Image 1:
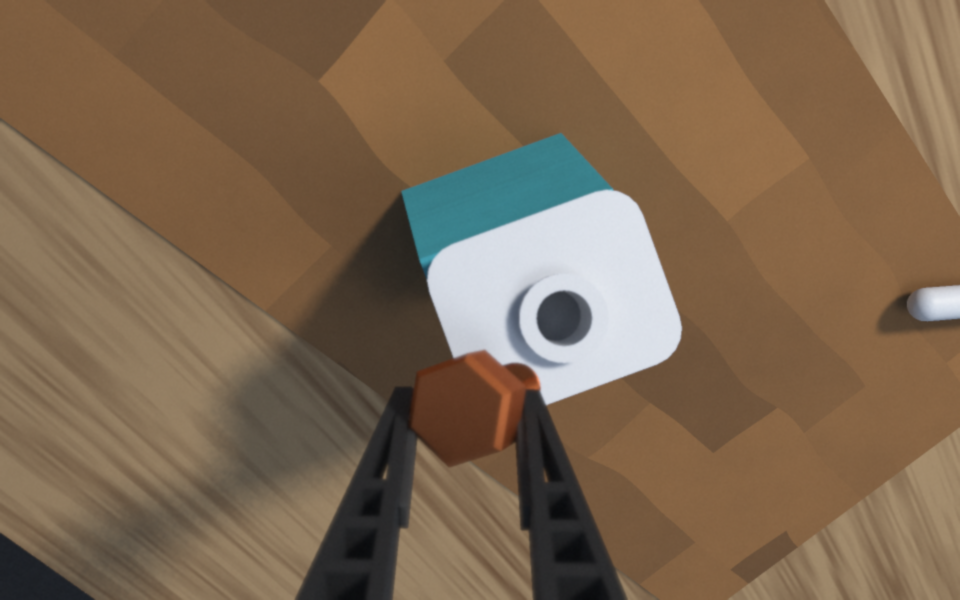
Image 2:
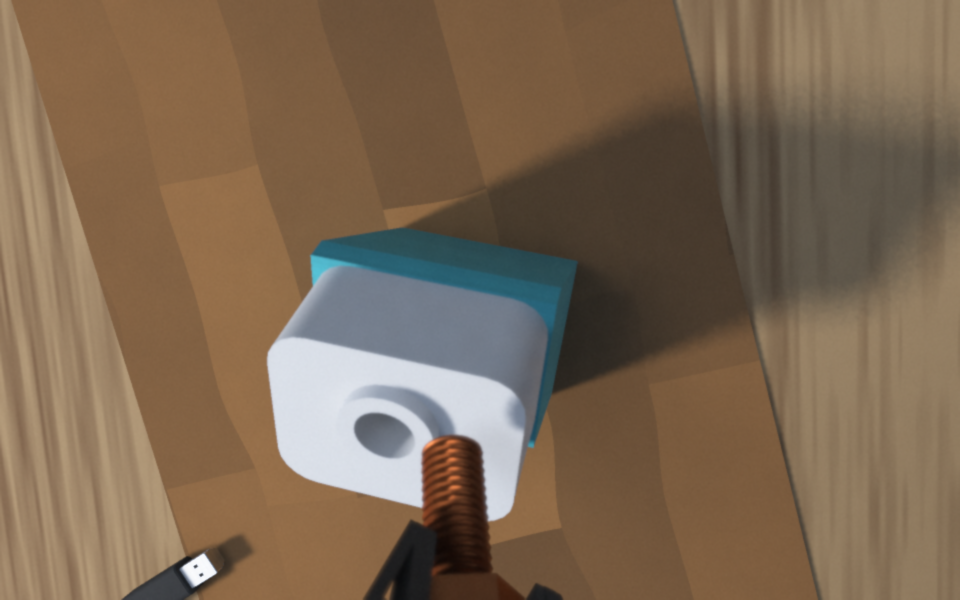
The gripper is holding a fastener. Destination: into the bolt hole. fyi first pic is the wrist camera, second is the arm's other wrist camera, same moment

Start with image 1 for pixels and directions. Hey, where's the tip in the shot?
(516, 387)
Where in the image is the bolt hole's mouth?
(564, 318)
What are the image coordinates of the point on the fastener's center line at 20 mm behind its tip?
(490, 397)
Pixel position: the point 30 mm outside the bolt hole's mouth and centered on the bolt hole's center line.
(581, 324)
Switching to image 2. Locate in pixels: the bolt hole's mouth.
(384, 436)
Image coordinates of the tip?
(451, 451)
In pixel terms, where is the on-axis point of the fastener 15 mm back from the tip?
(455, 522)
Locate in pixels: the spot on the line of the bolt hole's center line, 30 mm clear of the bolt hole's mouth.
(330, 555)
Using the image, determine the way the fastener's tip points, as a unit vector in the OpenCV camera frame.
[-0.07, -0.71, 0.70]
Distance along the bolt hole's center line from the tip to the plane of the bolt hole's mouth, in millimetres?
9 mm
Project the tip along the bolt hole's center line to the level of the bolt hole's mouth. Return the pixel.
(463, 418)
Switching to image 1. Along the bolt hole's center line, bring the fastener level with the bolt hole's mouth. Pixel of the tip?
(514, 382)
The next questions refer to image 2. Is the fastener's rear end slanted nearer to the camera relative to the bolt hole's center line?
No
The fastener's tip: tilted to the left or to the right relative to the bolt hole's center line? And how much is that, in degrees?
19 deg left
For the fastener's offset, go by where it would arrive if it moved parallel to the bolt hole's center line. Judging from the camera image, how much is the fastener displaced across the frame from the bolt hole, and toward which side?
14 mm toward the right
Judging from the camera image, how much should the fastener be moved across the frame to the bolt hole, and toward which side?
14 mm toward the left
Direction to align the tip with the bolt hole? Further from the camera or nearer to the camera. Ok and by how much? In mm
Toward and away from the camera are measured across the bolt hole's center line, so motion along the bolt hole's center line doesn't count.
14 mm further
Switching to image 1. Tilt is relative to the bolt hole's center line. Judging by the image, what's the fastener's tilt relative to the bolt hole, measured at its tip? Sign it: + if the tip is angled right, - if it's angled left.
19°
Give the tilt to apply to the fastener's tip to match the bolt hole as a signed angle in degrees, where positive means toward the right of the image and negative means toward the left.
-19°
